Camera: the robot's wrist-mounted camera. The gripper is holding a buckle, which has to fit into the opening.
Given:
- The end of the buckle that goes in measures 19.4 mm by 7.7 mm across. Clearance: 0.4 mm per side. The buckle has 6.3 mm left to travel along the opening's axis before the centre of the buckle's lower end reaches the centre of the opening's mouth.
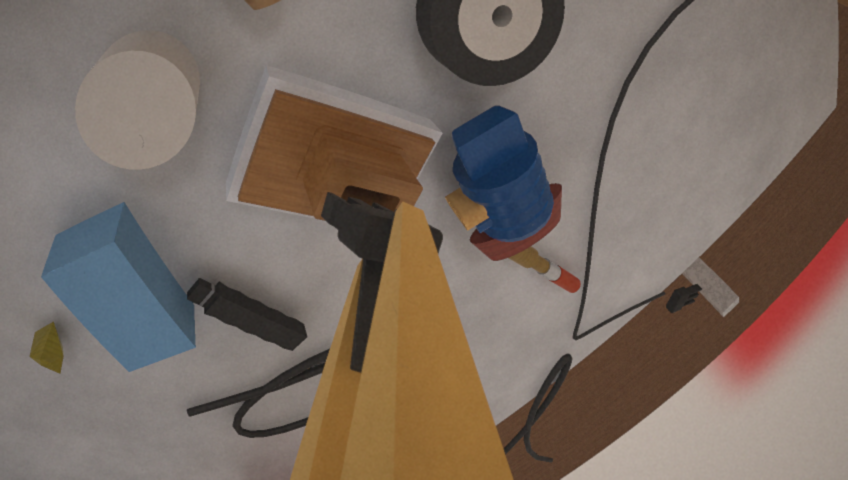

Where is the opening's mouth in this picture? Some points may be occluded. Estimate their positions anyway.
(369, 202)
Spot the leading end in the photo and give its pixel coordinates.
(349, 209)
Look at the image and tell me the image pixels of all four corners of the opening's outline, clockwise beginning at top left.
(346, 184), (401, 197), (390, 218), (336, 206)
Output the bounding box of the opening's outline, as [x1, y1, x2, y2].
[336, 184, 401, 218]
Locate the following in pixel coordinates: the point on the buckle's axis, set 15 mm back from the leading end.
(369, 222)
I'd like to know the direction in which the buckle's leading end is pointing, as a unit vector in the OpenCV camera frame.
[-0.49, -0.29, 0.82]
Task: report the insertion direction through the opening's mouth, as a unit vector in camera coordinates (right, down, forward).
[-0.36, -0.61, 0.71]
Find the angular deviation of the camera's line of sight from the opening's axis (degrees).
38
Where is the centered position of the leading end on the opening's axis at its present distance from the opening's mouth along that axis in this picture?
(375, 212)
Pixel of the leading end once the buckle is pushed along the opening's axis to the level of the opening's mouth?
(345, 198)
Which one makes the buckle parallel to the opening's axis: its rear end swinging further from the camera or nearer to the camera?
Further
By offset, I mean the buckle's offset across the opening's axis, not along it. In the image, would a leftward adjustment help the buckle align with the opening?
No
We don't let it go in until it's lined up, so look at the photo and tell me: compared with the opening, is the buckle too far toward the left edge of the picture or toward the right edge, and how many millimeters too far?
Toward the left edge, 6.6 mm
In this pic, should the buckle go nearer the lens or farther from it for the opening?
Farther
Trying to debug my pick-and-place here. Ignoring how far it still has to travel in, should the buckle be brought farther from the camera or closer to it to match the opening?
Farther
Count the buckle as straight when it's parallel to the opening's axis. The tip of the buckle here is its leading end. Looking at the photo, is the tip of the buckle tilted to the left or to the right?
To the left.
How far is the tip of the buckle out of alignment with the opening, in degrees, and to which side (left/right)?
14 degrees, left
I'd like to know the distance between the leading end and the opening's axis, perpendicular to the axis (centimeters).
0.85
